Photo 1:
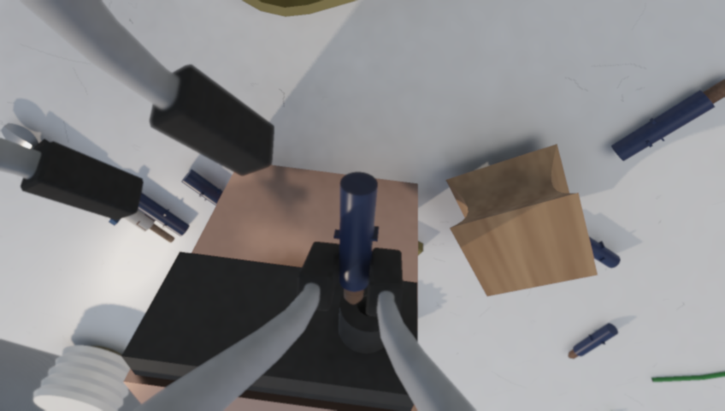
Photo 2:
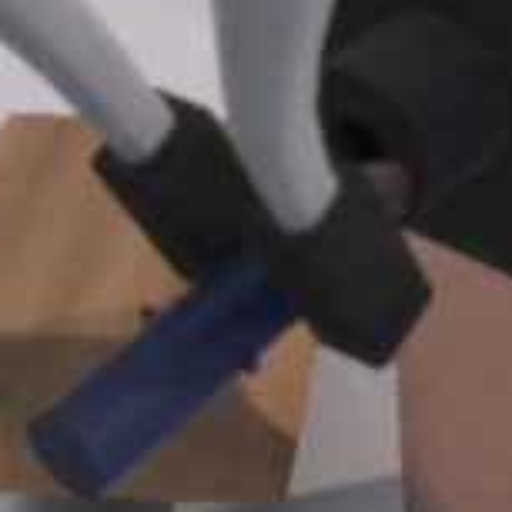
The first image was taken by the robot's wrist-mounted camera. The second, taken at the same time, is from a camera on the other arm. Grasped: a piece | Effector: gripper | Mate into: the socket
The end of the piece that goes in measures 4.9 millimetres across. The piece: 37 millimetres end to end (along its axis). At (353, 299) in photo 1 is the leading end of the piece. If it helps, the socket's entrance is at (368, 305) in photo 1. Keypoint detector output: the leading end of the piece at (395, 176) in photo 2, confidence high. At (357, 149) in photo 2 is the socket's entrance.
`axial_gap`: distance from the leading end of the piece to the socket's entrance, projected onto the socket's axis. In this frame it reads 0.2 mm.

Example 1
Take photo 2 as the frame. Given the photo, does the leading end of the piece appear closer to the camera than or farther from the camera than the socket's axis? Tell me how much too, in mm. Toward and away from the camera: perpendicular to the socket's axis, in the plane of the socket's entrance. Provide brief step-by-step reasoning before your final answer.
Photo 2: tip at (395, 176), socket at (357, 149)
Photo 1: tip at (353, 299), socket at (368, 305)
Let g be the gap along the axis, d the offset away from photo 2's camera, and s the offset downward in photo 2
s ≈ 3.5 mm
In photo 2 it looks -1.2 mm out along the axis: 0.79 g + 0.62 d - 0.01 s = -1.2
In photo 1 it looks -4.1 mm across the axis (right is positive): 0.65 d - 0.76 s = -4.1
Solving: g = 0.3 mm, d = -2.2 mm
Answer: 2.2 mm closer

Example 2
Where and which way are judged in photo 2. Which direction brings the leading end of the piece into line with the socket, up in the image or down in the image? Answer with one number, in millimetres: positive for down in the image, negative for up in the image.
-3.5

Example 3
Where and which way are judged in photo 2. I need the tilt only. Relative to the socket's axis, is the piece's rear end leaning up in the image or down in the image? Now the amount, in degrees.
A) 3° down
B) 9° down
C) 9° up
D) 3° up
A
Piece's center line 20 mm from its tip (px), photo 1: (355, 245)
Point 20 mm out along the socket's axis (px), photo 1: (377, 254)
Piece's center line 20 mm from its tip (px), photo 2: (231, 316)
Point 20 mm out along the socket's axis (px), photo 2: (182, 274)
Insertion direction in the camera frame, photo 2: [0.62, -0.54, 0.57]
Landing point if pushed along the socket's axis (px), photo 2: (397, 174)
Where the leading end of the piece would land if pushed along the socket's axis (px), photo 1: (353, 300)

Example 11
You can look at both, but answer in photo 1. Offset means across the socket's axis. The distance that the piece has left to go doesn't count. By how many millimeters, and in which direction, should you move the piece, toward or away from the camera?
0.7 mm toward the camera

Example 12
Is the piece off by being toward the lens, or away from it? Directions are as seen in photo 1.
Away from the lens, 0.7 mm.
